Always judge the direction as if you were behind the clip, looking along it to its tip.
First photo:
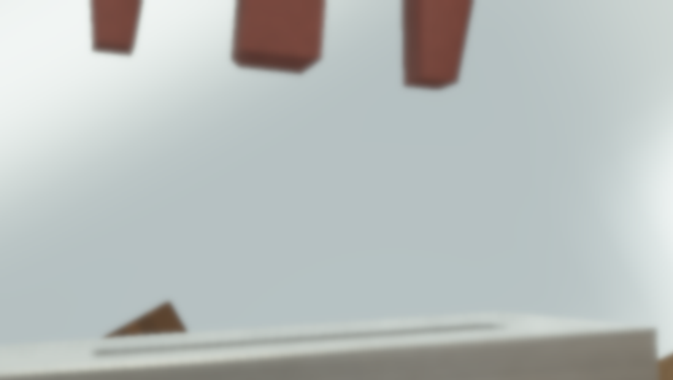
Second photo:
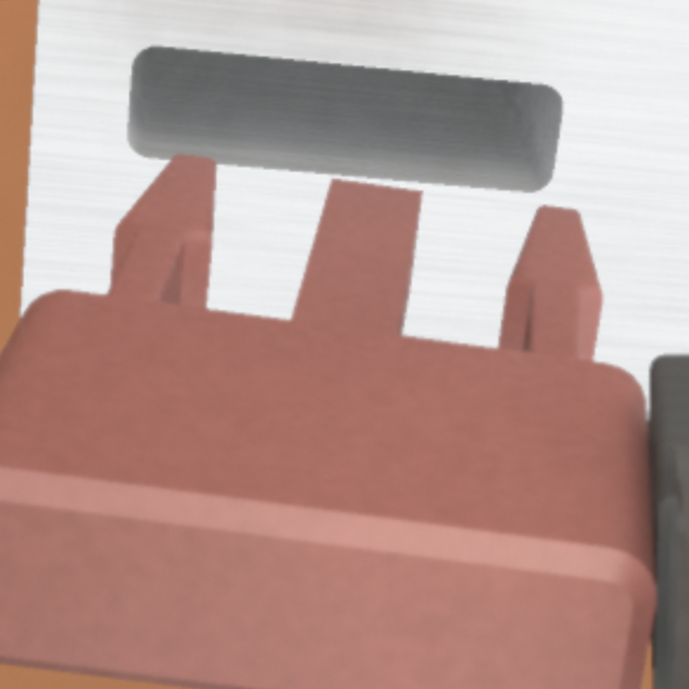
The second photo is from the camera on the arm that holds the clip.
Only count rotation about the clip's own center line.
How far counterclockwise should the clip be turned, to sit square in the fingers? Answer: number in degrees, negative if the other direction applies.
8
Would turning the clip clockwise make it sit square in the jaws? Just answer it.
No
